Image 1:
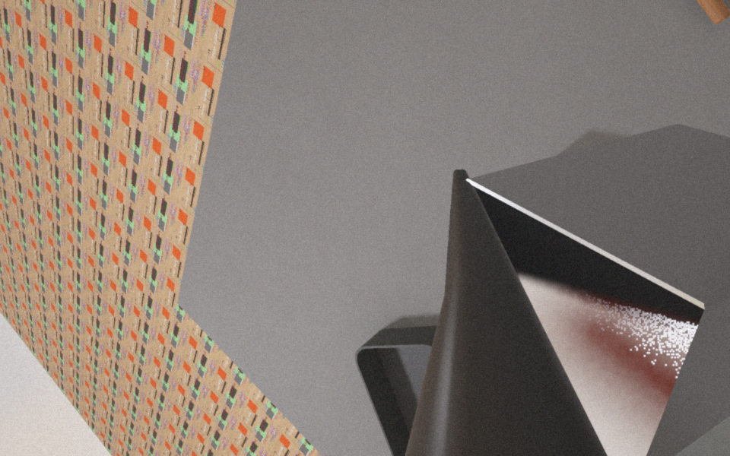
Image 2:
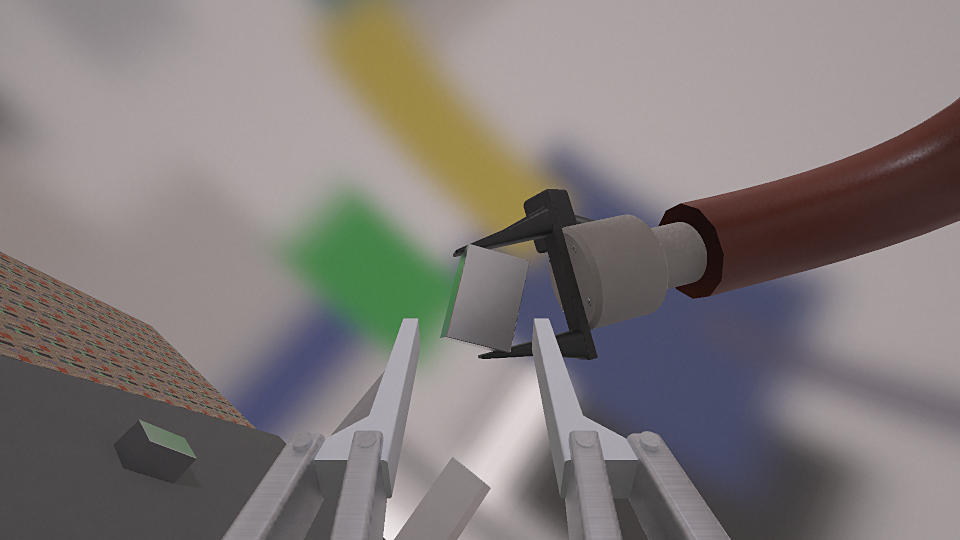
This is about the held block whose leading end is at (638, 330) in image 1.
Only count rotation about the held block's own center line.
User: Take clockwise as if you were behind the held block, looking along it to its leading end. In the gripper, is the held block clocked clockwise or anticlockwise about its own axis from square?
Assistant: Anticlockwise
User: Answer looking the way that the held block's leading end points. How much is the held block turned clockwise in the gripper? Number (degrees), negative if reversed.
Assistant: -27.9
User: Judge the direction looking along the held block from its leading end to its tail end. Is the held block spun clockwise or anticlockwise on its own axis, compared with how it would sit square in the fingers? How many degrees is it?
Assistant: 27.9 degrees clockwise
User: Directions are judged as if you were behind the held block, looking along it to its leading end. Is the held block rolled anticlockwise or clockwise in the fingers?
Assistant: Anticlockwise
